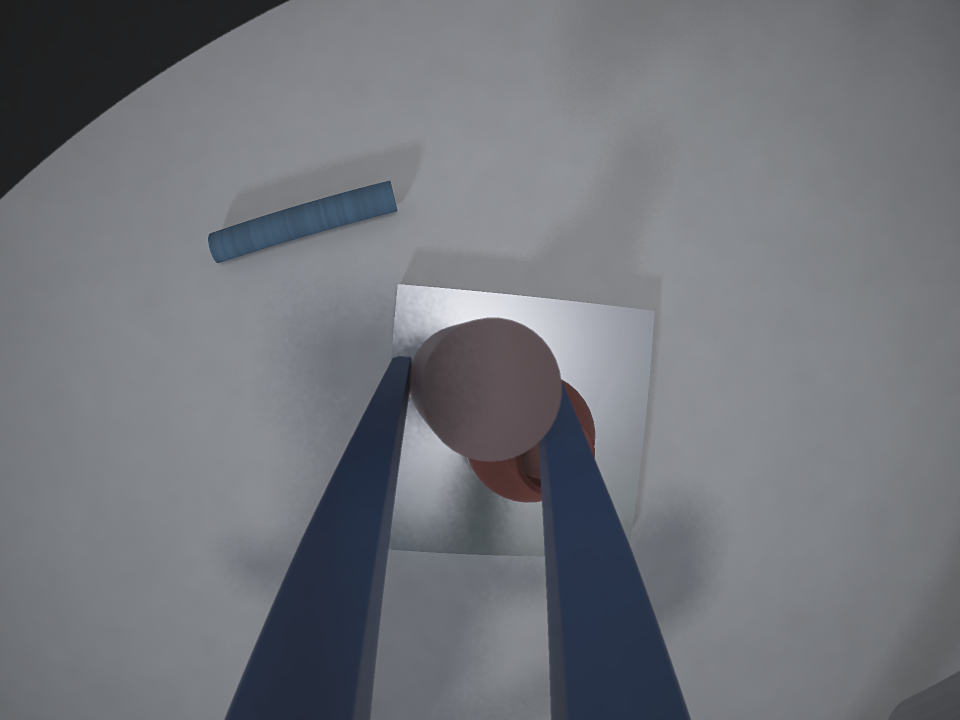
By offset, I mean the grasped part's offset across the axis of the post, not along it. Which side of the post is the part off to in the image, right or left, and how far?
Left, 25.5 mm
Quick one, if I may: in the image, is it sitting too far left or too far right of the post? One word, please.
left
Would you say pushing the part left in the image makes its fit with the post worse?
Yes
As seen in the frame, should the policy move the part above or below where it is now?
Below
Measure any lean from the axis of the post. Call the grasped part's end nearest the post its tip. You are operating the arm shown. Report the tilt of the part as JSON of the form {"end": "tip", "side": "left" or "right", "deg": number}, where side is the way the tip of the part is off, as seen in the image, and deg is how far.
{"end": "tip", "side": "left", "deg": 5.7}
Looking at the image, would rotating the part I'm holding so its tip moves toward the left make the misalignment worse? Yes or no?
Yes
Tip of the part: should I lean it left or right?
Right.
